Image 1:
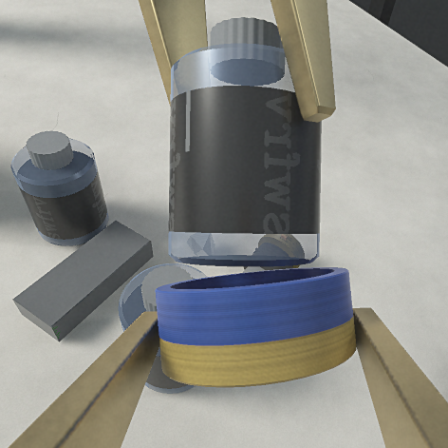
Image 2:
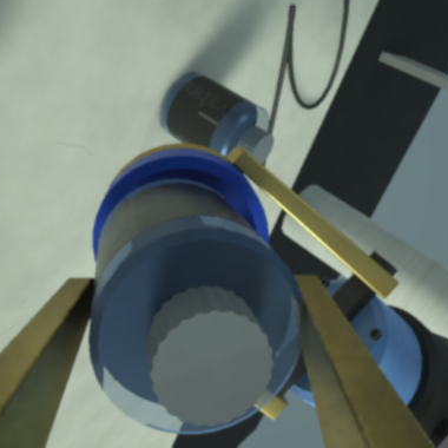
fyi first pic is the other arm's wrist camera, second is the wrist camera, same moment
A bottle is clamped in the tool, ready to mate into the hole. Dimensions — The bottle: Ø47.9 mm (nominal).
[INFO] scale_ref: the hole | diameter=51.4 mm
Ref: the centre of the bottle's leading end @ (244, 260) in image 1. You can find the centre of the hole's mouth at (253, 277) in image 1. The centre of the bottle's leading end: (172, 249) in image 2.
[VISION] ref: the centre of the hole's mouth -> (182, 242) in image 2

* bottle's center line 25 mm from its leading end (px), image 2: (182, 277)
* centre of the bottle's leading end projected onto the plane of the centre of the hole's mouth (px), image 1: (246, 277)
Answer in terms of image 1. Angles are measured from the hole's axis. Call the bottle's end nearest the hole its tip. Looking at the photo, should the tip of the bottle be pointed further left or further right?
It should be pointed further right.
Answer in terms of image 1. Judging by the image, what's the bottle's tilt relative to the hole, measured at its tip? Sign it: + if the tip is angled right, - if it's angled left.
-6°
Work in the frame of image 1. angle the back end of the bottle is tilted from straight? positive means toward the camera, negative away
+3°
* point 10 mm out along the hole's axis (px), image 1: (250, 246)
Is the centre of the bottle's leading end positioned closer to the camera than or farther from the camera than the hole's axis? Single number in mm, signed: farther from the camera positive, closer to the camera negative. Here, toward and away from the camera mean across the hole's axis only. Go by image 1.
2
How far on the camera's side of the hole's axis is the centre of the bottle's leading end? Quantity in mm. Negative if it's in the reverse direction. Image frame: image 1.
-2
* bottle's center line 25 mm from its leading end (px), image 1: (245, 182)
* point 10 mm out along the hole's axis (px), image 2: (182, 253)
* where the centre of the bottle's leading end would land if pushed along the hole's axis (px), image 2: (172, 243)
